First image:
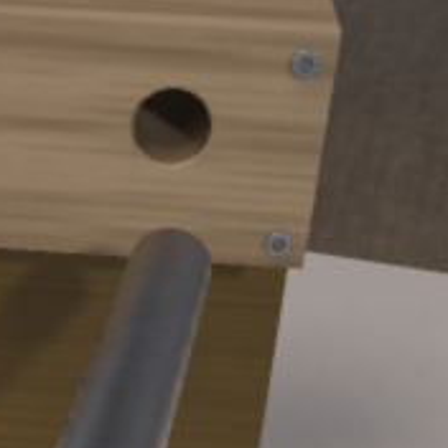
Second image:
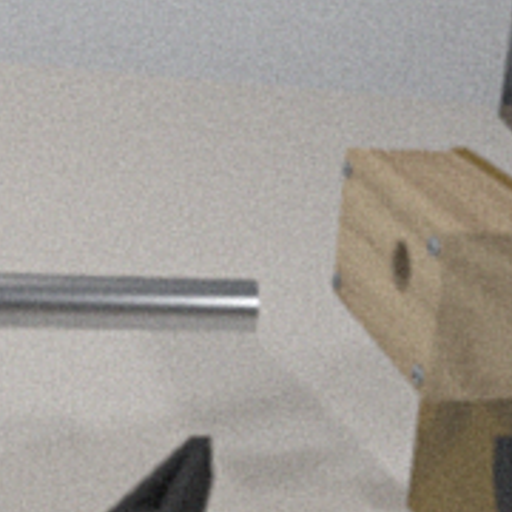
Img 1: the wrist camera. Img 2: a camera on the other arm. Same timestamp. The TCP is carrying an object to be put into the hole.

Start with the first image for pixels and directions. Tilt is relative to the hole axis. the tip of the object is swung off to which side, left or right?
right
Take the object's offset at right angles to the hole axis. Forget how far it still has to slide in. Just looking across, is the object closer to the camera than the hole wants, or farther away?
farther away
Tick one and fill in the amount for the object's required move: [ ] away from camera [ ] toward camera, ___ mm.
Toward camera, 9.7 mm
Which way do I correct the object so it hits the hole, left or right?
left
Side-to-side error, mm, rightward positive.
1.0 mm
